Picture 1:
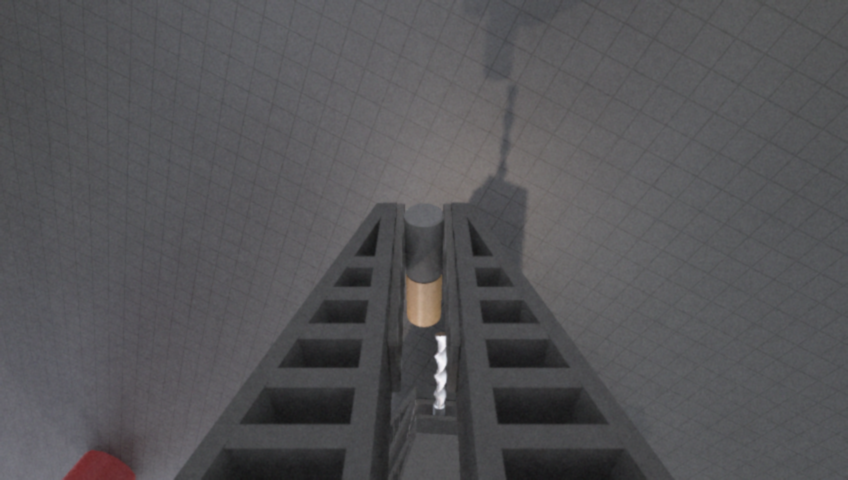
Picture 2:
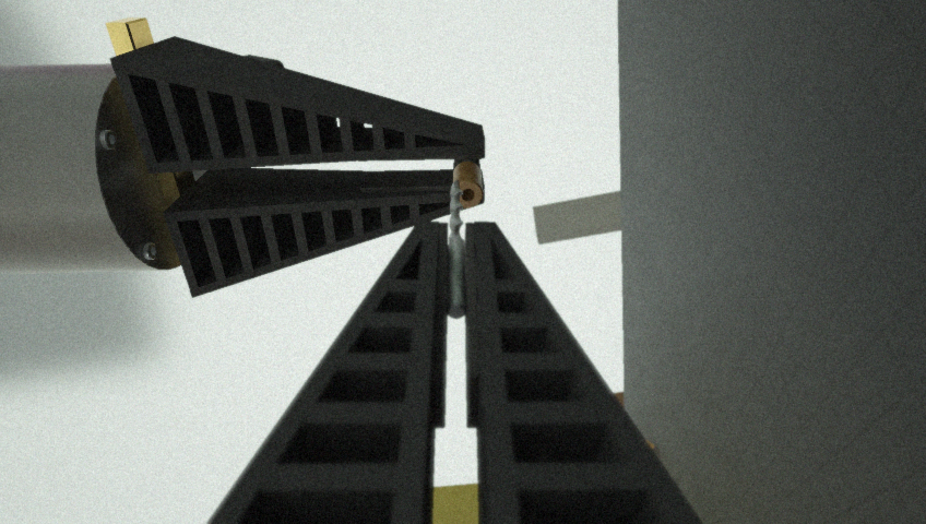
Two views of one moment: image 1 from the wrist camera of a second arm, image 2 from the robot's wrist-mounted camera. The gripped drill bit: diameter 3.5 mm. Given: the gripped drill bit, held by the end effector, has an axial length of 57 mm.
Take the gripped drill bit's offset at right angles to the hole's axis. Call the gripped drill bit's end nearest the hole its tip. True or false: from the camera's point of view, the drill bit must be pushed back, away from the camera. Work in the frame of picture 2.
True

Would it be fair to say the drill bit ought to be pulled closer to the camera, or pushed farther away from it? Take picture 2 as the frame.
pushed

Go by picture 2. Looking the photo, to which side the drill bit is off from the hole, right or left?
Left
